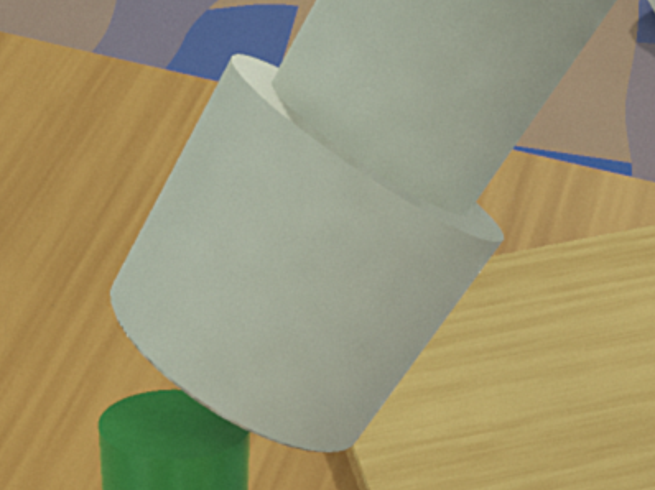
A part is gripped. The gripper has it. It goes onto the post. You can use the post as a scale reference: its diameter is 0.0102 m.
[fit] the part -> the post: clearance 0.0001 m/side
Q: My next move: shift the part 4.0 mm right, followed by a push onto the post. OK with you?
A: No. That move goes the wrong way. Tilt the part's back end 29 degrees left, pivoting on its leading end. Move the part 4.0 mm left. Then slide it straight on.
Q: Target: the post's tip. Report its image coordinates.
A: (174, 422)
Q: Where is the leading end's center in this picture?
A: (237, 362)
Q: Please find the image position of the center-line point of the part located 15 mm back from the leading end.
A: (371, 147)
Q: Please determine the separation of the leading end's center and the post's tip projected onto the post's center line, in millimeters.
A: 4.4
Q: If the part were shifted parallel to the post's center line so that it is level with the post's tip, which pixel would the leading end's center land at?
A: (235, 423)
